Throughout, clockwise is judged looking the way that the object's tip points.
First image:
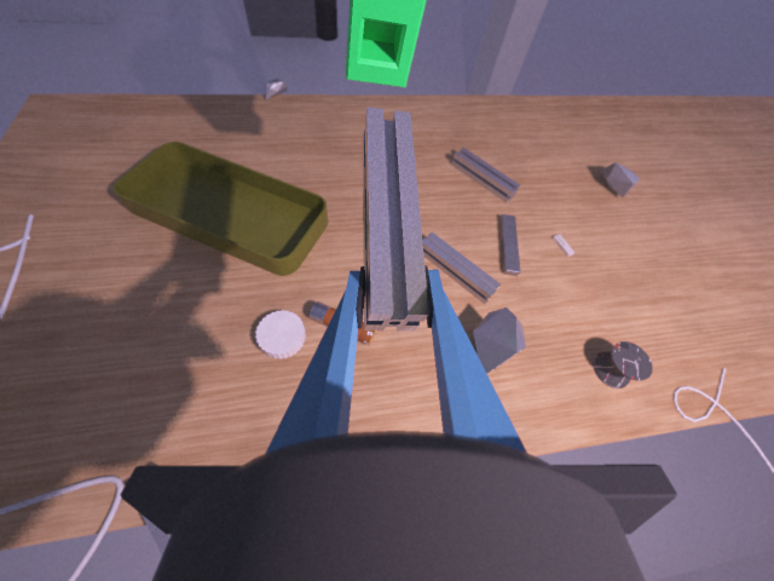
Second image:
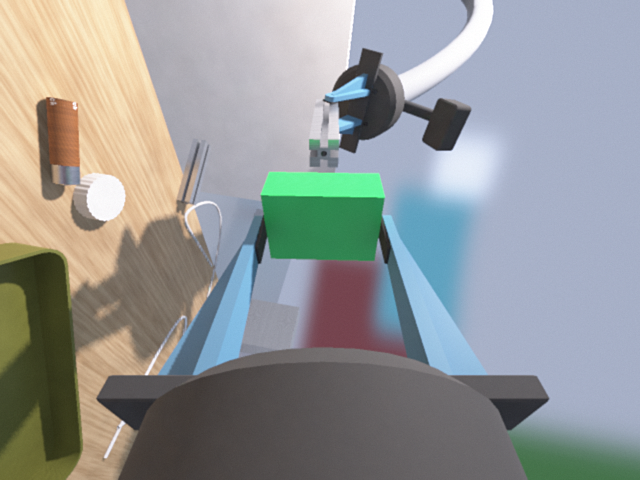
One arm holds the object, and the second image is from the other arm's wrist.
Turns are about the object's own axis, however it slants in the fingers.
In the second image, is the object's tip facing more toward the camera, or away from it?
toward
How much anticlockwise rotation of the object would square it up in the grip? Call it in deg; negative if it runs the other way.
11
